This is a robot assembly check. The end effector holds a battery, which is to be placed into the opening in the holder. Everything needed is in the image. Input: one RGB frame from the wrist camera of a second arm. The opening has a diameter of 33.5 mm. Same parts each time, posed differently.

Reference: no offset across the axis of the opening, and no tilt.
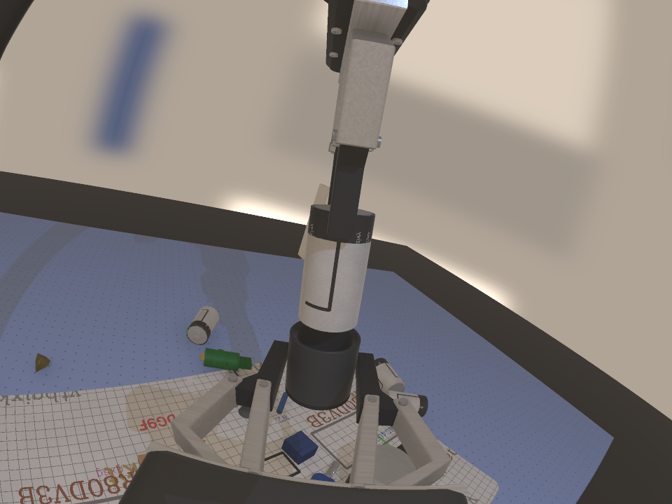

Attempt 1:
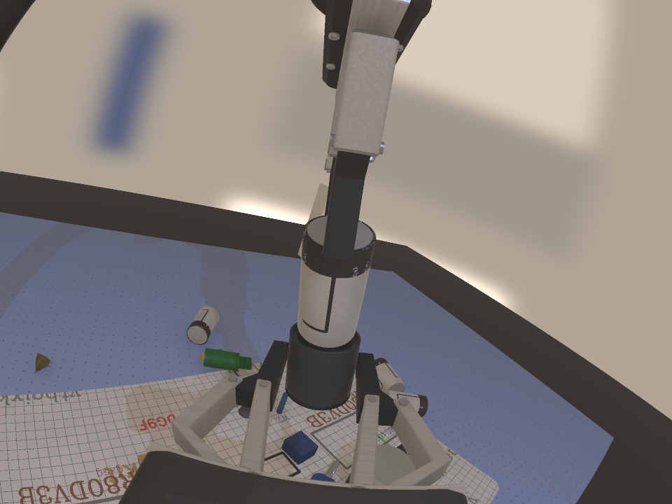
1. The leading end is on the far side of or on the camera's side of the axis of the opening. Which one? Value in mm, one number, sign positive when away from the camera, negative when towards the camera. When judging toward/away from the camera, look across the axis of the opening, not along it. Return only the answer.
-0.1
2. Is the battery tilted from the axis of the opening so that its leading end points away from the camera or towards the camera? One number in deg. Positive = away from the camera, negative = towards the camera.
20
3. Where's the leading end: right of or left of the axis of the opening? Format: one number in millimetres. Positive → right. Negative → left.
-0.1
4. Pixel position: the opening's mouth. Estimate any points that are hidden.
(325,333)
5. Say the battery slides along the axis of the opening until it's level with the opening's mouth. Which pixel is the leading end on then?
(325,333)
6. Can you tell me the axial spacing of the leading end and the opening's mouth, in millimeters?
5.4 mm

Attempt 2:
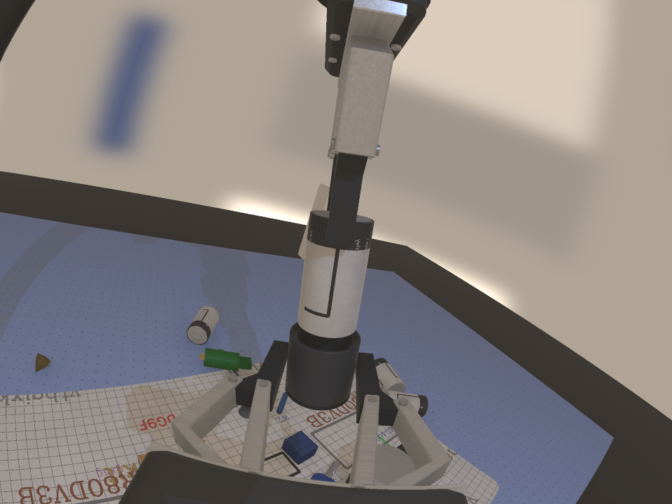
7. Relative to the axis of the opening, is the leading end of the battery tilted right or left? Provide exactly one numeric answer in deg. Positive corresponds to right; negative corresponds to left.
0
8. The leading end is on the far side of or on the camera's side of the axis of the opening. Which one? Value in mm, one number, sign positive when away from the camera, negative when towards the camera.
0.0
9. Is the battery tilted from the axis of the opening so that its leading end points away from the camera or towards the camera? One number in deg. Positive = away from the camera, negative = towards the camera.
0
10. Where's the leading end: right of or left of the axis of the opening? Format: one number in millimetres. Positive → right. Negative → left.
-0.1
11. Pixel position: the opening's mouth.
(325,333)
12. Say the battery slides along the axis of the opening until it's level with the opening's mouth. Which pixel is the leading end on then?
(325,333)
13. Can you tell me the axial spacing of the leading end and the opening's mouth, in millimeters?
6.4 mm

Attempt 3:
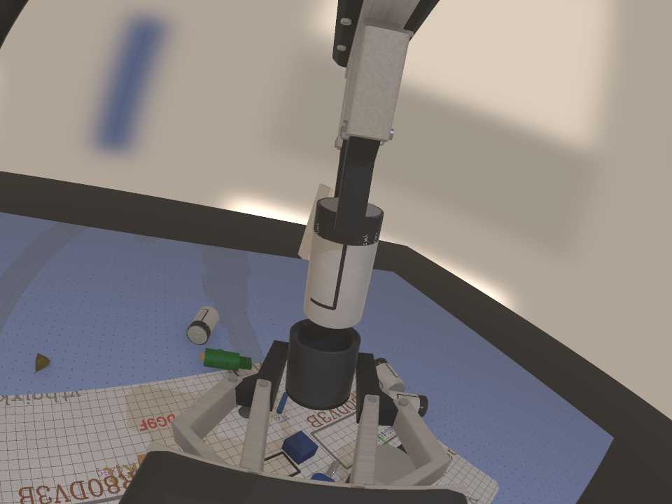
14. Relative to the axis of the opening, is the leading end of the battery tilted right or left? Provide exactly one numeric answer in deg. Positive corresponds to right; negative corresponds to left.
-1
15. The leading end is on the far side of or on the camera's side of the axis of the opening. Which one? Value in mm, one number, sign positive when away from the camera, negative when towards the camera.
2.8
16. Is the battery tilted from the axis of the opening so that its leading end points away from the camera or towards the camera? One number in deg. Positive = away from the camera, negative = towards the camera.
9
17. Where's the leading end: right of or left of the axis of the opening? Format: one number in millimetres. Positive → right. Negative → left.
2.1
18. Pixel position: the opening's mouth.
(325,333)
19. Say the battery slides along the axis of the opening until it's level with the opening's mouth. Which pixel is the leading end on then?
(329,332)
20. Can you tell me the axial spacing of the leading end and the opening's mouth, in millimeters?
13.3 mm

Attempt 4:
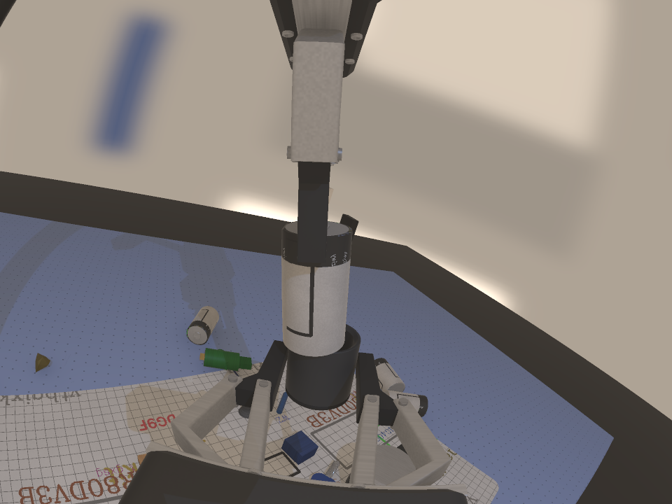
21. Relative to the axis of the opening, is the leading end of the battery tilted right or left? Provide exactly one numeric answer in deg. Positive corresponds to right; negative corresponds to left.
5
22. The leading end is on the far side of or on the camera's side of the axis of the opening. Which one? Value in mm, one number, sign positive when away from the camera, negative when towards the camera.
-10.9
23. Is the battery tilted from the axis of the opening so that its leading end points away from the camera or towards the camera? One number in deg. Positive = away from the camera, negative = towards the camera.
4
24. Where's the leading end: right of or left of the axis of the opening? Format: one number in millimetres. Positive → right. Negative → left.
-6.1
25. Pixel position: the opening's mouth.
(325,333)
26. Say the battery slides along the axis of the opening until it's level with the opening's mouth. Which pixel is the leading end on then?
(313,341)
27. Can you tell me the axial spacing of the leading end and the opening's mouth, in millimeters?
1.7 mm

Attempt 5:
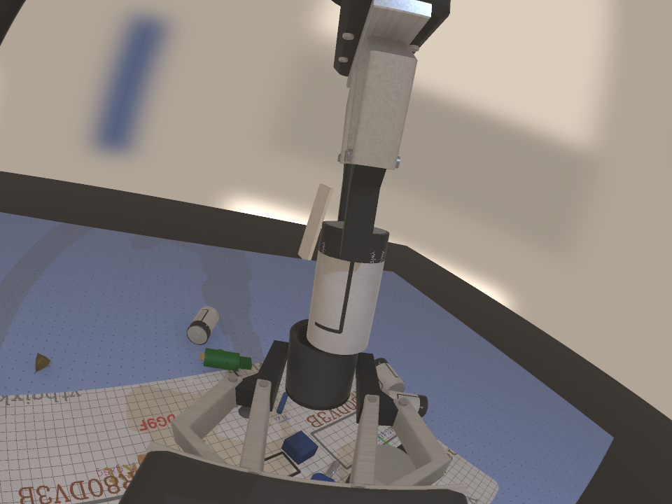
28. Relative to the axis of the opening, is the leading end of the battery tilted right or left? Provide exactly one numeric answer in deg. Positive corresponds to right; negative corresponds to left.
-1
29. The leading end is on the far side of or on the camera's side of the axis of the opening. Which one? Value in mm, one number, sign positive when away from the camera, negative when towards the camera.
-10.6
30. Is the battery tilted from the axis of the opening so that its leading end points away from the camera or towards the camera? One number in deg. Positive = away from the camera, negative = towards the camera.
-2
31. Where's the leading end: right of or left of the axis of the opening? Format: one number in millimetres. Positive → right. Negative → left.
6.7
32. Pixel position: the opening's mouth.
(325,333)
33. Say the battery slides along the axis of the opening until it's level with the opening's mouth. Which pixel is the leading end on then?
(336,344)
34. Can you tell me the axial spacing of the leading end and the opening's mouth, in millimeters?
3.3 mm

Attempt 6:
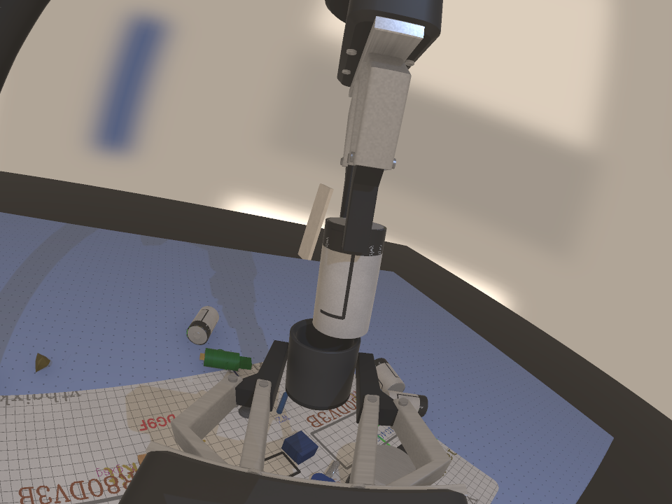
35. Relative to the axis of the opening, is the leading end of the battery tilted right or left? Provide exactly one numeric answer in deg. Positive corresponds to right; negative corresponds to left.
0
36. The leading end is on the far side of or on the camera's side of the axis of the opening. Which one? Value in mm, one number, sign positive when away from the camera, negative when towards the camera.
8.1
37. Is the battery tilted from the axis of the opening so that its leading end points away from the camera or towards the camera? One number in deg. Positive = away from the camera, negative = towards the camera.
0
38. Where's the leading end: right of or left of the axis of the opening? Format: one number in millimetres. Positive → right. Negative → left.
7.7
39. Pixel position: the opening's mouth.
(325,333)
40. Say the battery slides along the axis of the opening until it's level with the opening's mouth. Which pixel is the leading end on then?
(339,329)
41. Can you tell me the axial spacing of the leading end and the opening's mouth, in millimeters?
2.7 mm

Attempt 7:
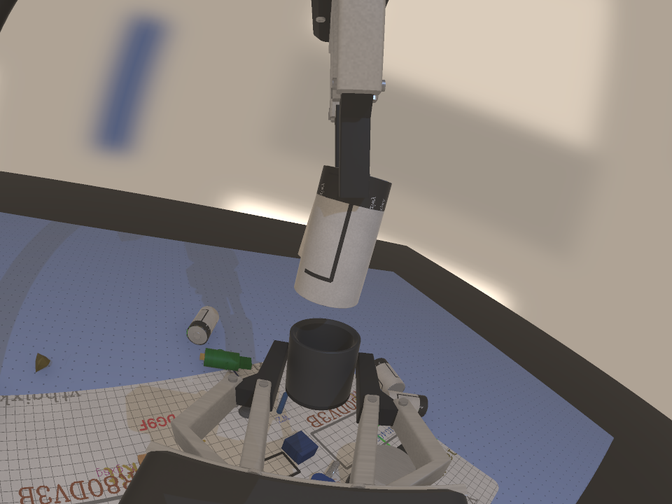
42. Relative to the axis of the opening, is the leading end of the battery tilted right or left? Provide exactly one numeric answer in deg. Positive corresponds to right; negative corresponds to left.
-7
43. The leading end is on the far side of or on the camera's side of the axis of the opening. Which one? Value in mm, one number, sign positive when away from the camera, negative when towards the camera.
-12.0
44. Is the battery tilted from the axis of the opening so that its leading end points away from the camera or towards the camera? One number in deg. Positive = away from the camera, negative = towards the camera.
-1
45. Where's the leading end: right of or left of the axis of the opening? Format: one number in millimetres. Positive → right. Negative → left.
-2.7
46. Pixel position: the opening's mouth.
(325,333)
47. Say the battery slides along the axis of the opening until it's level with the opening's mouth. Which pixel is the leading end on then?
(319,343)
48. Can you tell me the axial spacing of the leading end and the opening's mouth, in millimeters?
29.0 mm
